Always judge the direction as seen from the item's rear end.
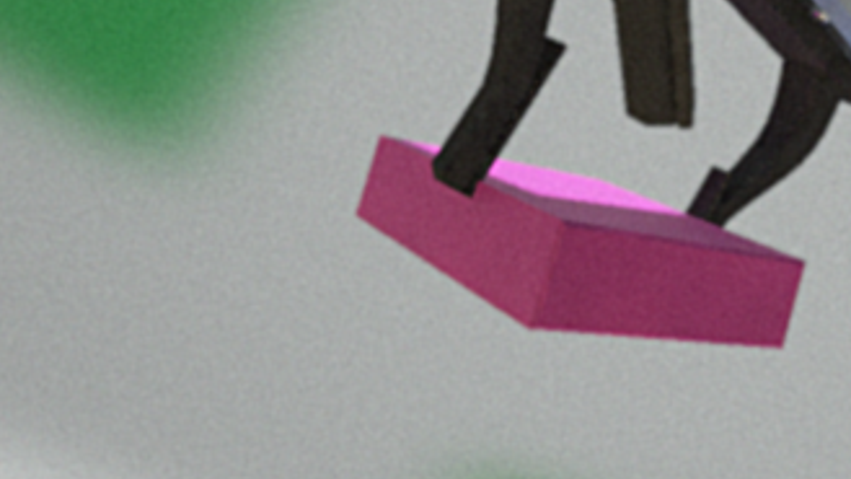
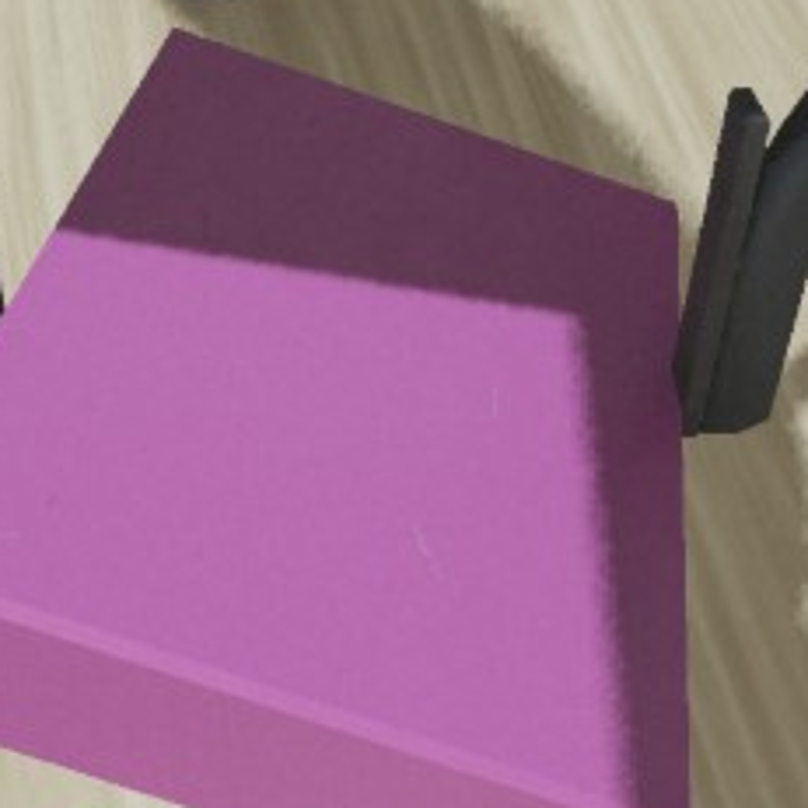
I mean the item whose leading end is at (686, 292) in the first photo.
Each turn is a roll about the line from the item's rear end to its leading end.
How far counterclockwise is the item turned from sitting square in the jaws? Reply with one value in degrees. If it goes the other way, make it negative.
-16
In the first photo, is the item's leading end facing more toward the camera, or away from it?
Toward
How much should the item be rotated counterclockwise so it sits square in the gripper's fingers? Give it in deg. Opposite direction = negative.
16
